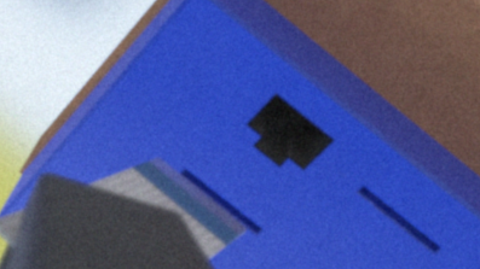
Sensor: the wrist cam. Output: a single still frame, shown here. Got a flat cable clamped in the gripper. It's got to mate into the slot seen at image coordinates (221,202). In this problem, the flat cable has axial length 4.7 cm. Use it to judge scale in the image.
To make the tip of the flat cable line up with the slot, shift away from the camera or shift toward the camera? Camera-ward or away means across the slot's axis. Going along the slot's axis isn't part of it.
away
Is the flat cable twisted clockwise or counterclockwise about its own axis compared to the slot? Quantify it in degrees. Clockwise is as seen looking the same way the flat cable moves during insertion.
counterclockwise, 7 degrees
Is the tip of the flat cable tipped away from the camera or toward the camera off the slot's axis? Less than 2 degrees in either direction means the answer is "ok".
away
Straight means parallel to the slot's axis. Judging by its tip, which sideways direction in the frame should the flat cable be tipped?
Left
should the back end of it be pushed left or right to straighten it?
right
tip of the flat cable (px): [201, 194]
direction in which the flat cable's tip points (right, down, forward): [0.38, -0.05, 0.92]
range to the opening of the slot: 16.8 cm
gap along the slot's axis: 22.8 mm
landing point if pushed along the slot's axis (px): [213, 131]
